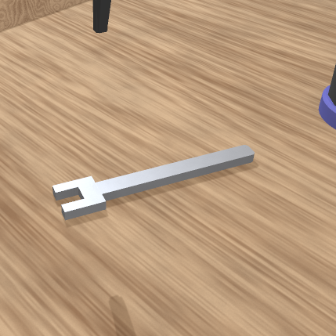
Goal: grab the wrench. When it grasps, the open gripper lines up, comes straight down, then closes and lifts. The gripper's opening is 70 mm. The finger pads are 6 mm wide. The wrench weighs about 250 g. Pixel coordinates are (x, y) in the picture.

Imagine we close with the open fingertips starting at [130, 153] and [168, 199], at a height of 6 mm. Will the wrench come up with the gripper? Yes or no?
Yes
